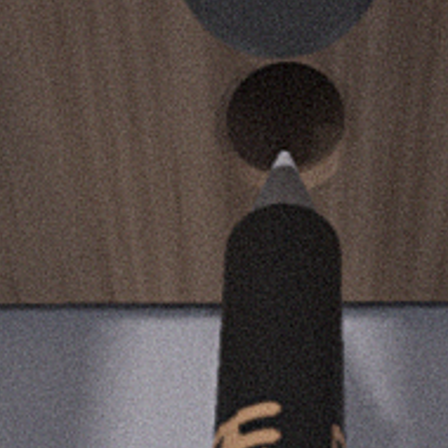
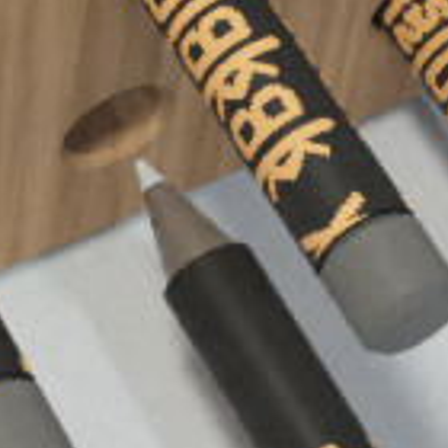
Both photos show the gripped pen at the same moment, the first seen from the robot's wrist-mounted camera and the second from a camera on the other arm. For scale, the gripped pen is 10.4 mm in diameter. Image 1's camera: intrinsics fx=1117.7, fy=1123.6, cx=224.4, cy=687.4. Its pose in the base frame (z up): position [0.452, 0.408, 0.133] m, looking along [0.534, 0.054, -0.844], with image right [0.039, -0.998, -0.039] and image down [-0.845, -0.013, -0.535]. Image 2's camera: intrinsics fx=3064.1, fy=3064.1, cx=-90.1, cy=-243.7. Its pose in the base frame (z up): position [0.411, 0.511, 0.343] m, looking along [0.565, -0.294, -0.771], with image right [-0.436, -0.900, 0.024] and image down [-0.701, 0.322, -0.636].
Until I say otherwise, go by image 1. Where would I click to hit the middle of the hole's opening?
(285, 127)

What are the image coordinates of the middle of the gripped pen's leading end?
(284, 156)

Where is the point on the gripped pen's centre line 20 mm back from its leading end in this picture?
(282, 294)

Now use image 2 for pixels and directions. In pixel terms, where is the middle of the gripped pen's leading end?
(138, 162)

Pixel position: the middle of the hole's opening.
(117, 127)

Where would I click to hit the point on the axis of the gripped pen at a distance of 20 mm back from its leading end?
(233, 315)

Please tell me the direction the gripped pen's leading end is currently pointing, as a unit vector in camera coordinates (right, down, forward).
[-0.44, -0.70, 0.56]

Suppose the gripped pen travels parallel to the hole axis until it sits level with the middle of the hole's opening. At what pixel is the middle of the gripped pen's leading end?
(117, 126)

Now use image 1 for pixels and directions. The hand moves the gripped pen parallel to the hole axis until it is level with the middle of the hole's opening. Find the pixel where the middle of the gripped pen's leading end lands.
(285, 127)

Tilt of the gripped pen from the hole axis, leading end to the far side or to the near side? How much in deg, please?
0°

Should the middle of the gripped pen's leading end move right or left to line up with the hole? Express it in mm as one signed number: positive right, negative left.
0
